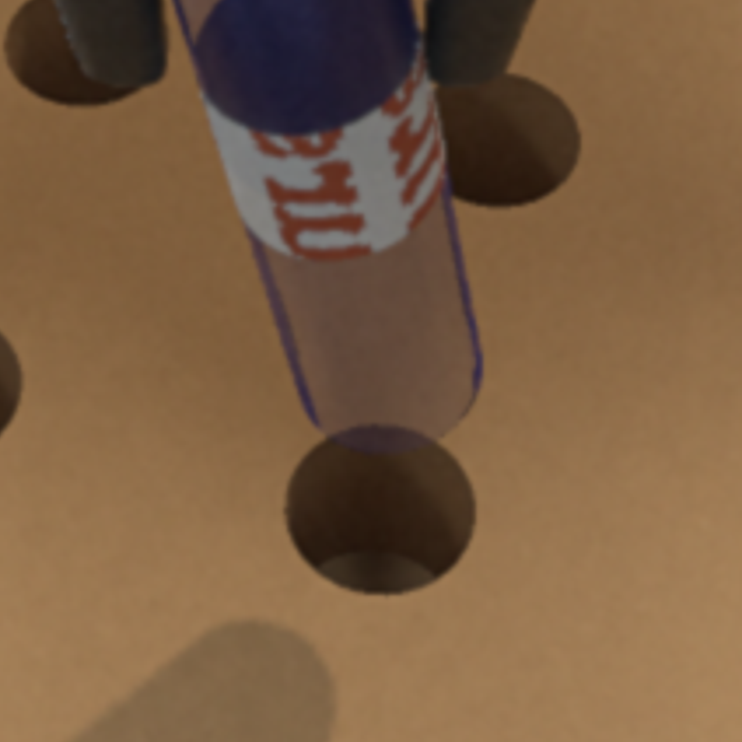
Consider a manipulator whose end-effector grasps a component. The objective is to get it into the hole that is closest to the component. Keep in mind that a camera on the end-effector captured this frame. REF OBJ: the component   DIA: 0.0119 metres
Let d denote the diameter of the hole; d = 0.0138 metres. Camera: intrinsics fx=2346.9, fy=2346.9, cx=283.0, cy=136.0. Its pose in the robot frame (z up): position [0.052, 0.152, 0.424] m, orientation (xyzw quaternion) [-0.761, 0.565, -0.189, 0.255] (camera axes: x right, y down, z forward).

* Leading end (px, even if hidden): [391, 378]
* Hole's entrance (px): [380, 507]
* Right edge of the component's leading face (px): [475, 377]
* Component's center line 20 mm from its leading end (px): [344, 196]
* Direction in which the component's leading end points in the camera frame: [0.17, 0.60, 0.79]
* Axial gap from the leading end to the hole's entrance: 23 mm
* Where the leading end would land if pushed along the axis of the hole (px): [379, 548]
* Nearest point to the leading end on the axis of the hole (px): [392, 335]
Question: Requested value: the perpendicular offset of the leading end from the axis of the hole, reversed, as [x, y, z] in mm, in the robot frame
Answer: [3.1, 0.8, 0.0]
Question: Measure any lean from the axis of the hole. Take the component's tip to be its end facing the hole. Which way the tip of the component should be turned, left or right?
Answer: It should be turned to the left.
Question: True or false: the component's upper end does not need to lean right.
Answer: false
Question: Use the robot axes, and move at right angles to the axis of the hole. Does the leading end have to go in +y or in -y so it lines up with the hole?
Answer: +y
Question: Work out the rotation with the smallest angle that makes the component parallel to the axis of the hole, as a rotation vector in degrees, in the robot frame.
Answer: [9, 3, 0]
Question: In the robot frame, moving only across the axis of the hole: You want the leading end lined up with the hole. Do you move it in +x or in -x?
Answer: +x
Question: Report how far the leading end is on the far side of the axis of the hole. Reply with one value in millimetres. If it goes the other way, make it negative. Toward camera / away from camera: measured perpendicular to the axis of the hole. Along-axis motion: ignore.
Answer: -3
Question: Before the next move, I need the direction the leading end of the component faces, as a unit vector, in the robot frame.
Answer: [0.05, -0.16, -0.99]
